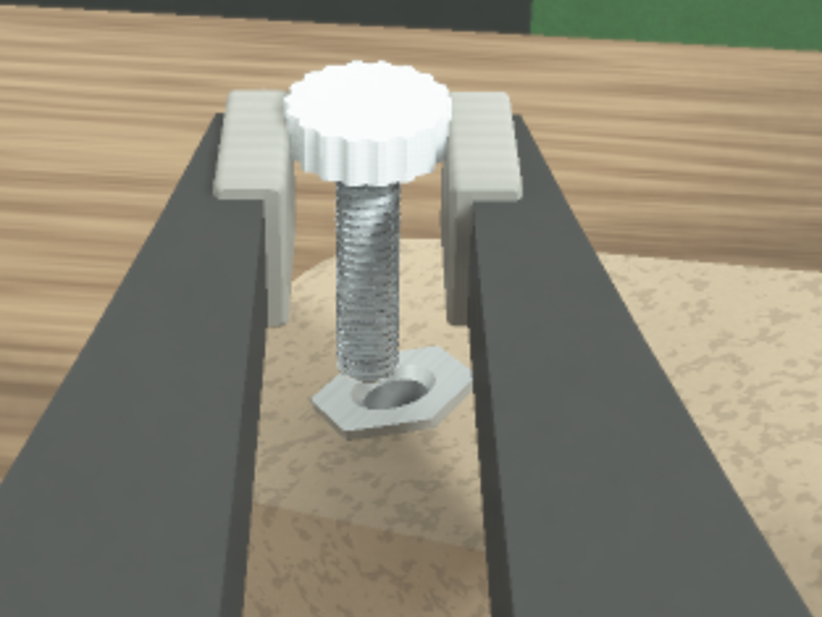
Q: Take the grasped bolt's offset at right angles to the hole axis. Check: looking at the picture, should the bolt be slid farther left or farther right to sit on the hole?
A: Farther right
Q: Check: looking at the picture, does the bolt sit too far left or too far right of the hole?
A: Too far left
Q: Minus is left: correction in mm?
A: 1.9 mm
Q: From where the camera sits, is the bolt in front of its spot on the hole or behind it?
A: in front
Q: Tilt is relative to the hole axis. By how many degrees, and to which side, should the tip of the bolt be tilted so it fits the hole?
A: 11° to the right
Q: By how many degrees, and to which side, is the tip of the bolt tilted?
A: 11° to the left
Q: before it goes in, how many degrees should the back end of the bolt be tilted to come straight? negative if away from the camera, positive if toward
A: -11°
